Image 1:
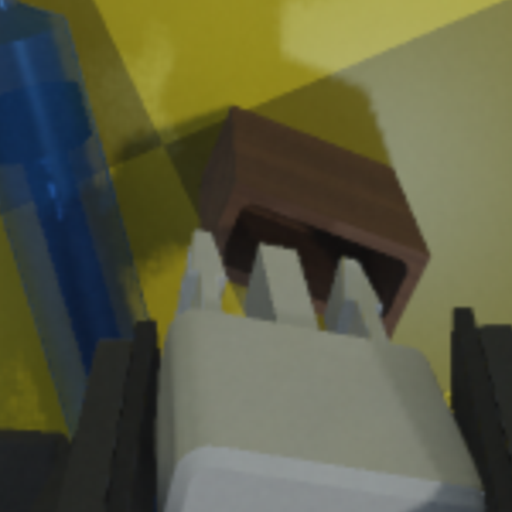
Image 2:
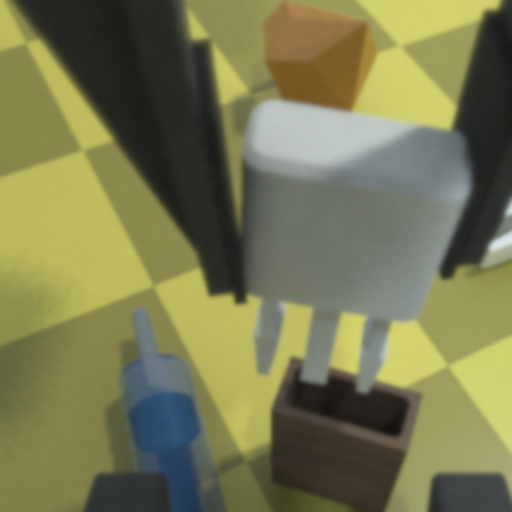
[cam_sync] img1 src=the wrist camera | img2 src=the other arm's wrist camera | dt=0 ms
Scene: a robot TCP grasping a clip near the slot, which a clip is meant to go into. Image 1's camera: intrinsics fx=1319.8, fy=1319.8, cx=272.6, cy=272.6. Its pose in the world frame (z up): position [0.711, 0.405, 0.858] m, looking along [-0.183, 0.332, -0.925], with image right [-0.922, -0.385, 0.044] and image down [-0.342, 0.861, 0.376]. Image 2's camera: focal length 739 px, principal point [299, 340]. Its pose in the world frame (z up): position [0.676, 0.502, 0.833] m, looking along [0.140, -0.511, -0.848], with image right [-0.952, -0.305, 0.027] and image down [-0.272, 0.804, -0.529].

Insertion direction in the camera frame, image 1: [-0.04, -0.38, 0.93]
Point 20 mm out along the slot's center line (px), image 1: [331, 344]
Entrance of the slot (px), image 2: [347, 401]
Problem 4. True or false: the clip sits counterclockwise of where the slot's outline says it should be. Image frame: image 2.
True.
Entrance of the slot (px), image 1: [315, 263]
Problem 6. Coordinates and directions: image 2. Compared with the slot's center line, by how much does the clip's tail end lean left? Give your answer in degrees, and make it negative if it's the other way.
-3.1
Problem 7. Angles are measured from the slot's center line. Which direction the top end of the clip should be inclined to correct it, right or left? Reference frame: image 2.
It should be inclined to the left.
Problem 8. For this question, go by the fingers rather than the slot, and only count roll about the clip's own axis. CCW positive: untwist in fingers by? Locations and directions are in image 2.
+16.3°
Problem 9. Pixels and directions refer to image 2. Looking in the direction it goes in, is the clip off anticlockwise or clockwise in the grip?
clockwise
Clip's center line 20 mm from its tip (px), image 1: [291, 371]
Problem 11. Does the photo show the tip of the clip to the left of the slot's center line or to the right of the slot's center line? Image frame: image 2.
Left
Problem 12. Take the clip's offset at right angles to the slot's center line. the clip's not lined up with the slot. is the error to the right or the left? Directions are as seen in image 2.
to the left
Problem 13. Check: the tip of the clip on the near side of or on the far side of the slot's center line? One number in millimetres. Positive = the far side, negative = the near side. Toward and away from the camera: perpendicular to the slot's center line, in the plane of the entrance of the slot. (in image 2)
1
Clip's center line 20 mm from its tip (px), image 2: [331, 285]
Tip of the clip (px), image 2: [315, 363]
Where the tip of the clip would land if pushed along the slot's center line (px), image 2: [313, 391]
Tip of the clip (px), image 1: [269, 276]
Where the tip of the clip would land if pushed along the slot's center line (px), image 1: [265, 244]
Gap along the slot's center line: 9 mm
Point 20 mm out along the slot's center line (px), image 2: [359, 333]
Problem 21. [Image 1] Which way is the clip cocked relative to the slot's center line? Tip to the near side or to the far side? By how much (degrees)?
Near side, 1.5 degrees
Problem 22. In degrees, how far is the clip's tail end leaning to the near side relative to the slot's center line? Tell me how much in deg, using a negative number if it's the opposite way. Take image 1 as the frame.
-1.5
